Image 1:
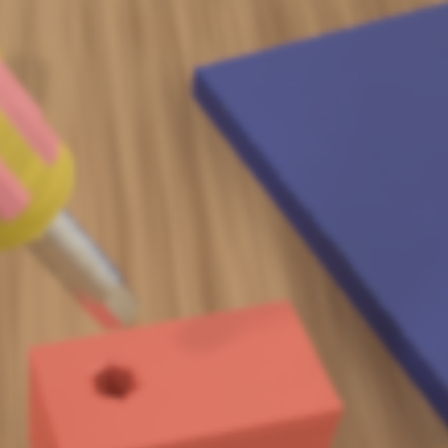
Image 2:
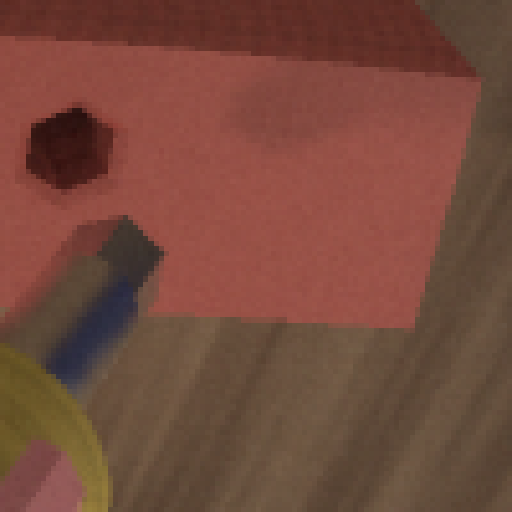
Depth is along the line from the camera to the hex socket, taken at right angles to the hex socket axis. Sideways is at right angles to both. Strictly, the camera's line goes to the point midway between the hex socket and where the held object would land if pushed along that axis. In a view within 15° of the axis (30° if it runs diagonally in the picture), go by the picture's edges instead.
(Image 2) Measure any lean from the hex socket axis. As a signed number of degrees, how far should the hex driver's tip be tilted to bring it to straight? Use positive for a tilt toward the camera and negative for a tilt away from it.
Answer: +18°

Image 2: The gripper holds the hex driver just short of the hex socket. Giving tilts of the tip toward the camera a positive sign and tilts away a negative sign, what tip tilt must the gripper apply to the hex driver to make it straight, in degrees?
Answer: +18°

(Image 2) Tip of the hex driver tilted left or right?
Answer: Right

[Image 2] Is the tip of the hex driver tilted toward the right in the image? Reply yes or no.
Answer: yes
